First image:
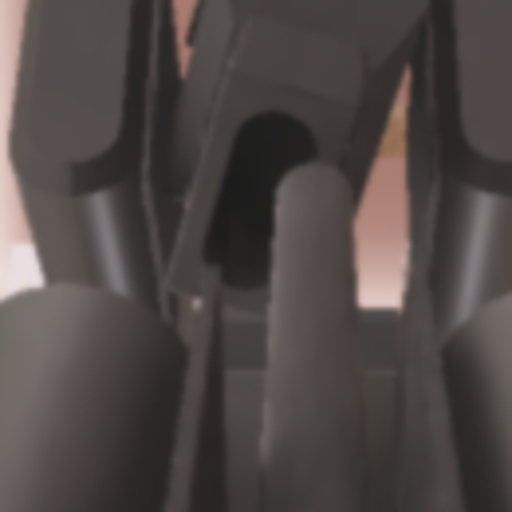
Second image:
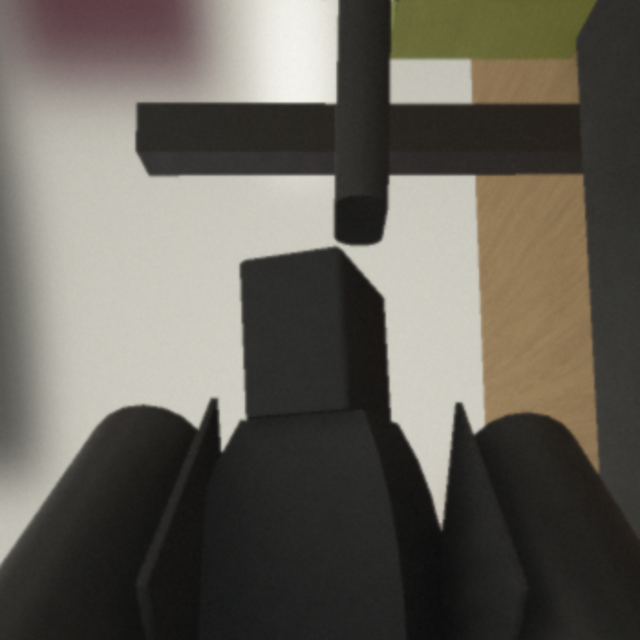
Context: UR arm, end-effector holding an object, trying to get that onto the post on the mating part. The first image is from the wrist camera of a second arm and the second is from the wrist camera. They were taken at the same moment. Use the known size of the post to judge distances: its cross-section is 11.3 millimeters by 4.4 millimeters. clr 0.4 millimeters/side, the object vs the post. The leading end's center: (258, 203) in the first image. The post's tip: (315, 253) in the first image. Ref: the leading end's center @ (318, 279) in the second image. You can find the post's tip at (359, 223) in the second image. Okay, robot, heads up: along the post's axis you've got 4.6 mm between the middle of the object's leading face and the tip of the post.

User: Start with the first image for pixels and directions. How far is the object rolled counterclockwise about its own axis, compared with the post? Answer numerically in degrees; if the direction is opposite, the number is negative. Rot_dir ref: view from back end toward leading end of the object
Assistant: +17

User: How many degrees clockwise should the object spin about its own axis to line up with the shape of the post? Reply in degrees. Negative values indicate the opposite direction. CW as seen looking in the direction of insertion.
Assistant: +17

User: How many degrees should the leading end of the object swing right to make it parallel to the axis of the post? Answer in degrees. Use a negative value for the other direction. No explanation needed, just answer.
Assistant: +4

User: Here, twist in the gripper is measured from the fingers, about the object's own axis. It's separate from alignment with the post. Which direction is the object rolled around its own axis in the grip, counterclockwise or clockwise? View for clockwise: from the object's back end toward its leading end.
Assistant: counterclockwise

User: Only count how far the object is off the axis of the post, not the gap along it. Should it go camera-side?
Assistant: No.

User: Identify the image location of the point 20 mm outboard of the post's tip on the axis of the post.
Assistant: (315, 138)

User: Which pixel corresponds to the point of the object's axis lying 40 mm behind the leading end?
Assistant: (307, 26)

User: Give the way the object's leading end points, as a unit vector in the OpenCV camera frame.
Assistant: [-0.07, 0.44, -0.89]

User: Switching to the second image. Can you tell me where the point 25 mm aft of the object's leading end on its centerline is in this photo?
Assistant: (333, 571)

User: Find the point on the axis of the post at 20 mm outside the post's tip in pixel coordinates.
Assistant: (355, 456)

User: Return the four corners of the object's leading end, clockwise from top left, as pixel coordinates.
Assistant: (236, 259), (340, 243), (385, 296), (302, 307)

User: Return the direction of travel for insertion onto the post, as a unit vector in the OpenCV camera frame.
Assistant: [0.02, -1.00, 0.08]

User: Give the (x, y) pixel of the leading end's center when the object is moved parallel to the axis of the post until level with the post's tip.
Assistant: (319, 227)

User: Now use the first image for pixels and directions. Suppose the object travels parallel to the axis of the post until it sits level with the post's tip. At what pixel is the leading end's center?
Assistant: (256, 233)
